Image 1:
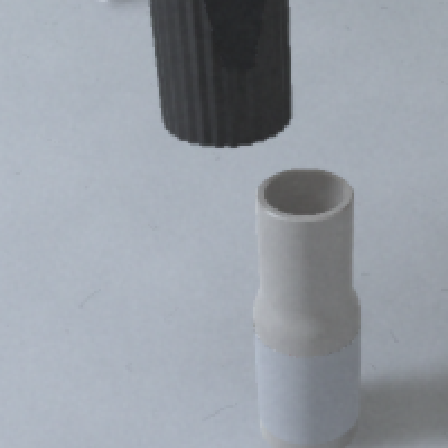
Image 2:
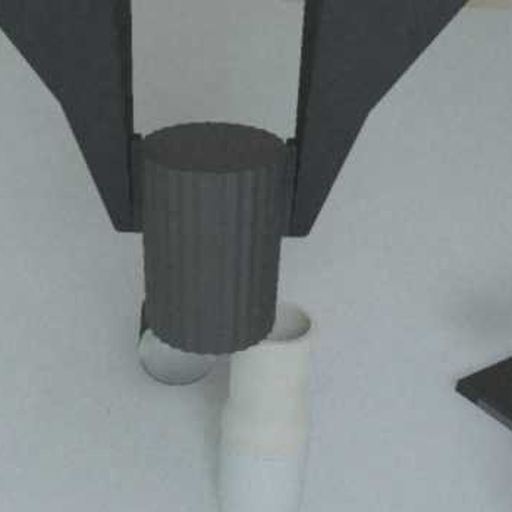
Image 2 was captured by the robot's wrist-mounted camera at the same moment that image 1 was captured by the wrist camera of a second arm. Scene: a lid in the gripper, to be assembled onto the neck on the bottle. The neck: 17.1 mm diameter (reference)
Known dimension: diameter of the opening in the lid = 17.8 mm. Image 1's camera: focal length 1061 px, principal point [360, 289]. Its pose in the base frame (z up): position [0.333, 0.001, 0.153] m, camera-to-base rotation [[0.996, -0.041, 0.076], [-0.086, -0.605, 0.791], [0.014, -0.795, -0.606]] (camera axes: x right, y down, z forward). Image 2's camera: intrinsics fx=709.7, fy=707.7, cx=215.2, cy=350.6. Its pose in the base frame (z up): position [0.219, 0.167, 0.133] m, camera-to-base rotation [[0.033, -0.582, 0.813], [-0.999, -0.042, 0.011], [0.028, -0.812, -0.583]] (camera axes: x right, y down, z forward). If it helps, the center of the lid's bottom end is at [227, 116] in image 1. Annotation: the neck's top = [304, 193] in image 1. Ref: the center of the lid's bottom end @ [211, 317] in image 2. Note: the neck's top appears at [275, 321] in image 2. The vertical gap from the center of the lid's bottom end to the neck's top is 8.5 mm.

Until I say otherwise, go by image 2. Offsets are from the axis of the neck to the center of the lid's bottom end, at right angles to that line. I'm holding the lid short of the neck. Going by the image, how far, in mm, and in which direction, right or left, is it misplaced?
12 mm, left
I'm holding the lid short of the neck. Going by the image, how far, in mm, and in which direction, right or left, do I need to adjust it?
12 mm, right
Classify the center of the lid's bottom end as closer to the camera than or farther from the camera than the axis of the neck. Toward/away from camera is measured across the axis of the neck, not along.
Closer
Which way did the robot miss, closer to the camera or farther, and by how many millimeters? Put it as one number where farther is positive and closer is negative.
-13 mm
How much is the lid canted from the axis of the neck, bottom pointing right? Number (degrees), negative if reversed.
+1
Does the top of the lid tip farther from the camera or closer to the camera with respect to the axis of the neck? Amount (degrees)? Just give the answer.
0°
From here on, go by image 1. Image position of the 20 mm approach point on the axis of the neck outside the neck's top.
[302, 87]
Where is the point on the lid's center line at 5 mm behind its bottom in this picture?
[226, 90]
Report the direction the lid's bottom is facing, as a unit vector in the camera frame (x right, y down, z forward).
[-0.01, 0.80, 0.60]
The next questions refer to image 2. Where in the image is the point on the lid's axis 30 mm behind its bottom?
[212, 154]
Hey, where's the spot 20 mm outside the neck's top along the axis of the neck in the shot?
[284, 230]
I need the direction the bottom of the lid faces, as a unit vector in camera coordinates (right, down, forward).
[-0.01, 0.81, 0.58]
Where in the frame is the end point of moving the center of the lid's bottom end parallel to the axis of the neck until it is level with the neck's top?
[209, 356]
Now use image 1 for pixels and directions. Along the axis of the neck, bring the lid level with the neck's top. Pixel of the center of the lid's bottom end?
[230, 158]
